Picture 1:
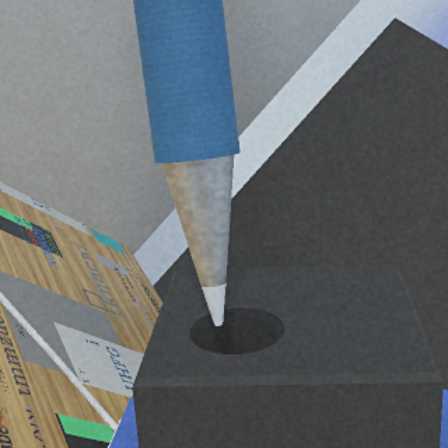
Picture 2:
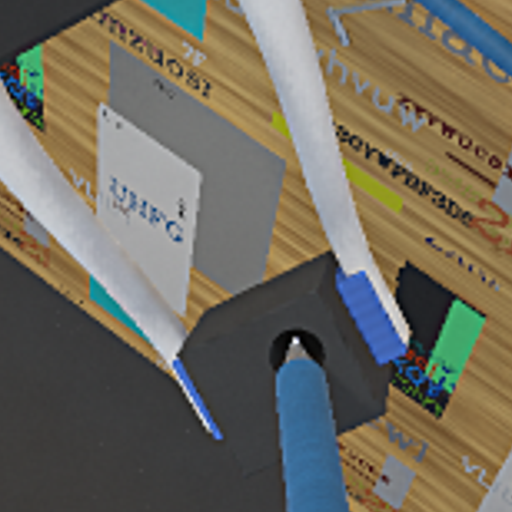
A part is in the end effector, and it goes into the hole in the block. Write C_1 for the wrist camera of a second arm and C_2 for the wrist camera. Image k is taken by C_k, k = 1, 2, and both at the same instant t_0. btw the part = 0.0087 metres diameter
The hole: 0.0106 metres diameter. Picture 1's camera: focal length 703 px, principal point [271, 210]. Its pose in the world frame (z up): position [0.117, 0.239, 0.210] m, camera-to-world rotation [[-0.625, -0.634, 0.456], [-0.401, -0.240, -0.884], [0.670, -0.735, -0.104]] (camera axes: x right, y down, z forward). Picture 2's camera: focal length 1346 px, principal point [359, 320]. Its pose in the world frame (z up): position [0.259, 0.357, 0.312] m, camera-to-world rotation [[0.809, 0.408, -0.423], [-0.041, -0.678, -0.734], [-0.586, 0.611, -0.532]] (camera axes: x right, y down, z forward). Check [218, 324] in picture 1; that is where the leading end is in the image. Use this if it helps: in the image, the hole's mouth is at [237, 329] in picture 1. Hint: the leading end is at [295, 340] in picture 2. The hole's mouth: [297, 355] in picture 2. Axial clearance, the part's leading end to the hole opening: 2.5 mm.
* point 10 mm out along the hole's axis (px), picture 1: [232, 245]
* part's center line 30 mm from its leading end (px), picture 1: [182, 32]
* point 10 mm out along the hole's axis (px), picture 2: [291, 372]
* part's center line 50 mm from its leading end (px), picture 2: [313, 472]
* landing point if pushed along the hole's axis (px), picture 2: [296, 336]
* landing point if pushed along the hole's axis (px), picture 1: [219, 345]
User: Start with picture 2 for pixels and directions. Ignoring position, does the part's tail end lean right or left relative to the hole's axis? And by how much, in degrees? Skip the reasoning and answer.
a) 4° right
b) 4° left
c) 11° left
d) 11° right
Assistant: d
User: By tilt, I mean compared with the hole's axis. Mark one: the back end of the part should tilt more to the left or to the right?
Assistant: left
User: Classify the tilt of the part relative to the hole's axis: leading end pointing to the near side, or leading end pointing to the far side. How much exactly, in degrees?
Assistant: near side, 4°
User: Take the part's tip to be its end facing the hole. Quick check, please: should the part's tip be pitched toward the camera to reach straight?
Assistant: No
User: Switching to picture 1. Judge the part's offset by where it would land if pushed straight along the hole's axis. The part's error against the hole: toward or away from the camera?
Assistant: Toward
